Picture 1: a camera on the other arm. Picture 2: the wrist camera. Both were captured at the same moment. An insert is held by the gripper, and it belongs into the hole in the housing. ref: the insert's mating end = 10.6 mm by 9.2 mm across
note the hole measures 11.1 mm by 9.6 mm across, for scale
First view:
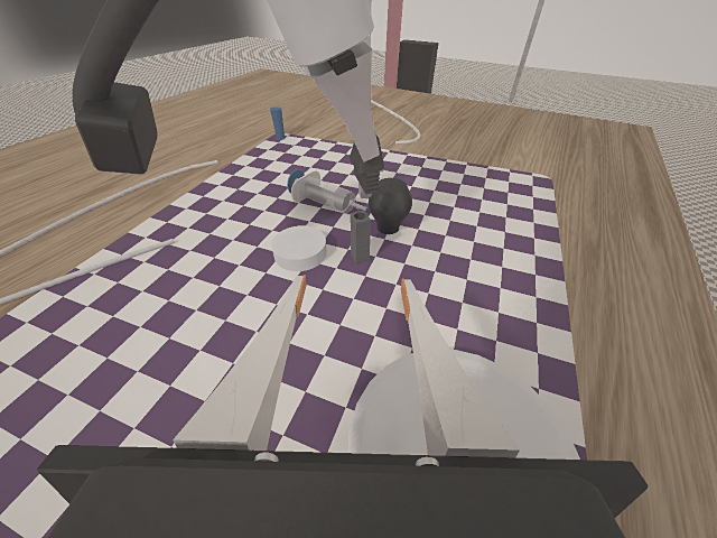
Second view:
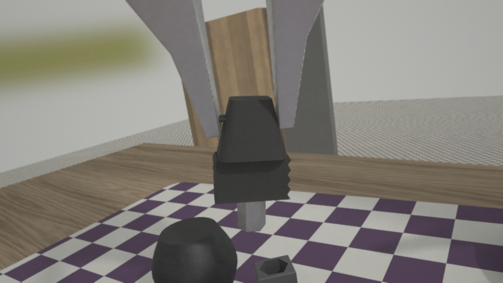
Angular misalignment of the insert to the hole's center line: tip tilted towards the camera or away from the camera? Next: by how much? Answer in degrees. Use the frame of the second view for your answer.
away, 1.2 degrees
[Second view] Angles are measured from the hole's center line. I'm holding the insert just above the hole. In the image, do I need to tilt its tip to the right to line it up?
Yes
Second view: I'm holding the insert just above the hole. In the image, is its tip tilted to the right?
No
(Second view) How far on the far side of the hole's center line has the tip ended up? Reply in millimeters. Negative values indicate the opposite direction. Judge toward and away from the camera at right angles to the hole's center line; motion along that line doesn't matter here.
+5.3
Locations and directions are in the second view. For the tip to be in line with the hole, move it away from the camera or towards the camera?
towards
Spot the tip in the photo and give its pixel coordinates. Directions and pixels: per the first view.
(365, 194)
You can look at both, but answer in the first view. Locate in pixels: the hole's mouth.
(360, 215)
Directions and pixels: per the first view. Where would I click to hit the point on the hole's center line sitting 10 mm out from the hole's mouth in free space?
(360, 205)
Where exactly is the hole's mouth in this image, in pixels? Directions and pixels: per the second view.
(273, 266)
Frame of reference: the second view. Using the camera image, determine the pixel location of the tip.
(251, 226)
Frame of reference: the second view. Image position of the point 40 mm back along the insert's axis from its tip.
(250, 121)
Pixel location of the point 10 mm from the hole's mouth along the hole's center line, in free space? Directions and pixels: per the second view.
(270, 242)
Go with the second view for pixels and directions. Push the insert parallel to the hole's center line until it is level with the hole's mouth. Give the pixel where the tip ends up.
(257, 261)
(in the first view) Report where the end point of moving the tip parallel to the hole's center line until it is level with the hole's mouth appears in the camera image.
(364, 211)
